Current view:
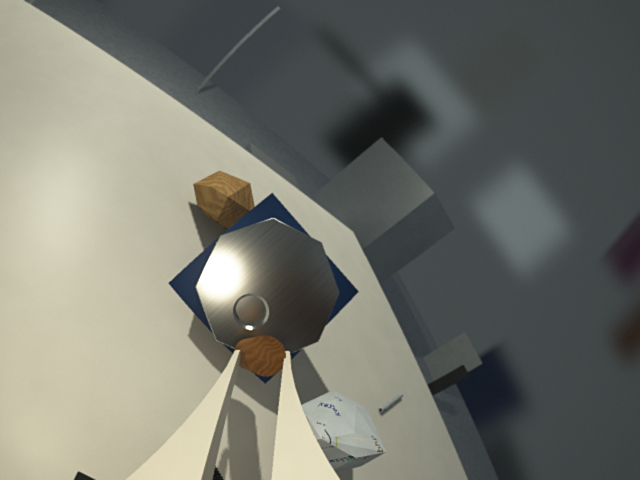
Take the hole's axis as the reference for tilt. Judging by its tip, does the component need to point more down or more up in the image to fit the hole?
up
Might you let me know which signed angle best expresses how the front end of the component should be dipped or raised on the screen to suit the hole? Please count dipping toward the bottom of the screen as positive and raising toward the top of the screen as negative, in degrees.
-14°
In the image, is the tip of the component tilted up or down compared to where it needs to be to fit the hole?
down
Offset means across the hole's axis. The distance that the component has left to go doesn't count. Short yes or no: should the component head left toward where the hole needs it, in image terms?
No
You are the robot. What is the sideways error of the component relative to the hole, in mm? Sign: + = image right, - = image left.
-2.2 mm
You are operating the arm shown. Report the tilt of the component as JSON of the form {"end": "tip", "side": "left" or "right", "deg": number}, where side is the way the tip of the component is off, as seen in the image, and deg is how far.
{"end": "tip", "side": "left", "deg": 8}
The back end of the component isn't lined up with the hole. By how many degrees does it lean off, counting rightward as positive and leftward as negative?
+8°
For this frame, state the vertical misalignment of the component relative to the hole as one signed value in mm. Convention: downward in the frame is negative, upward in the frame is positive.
-26.1 mm
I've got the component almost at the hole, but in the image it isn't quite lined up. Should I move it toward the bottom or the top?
top
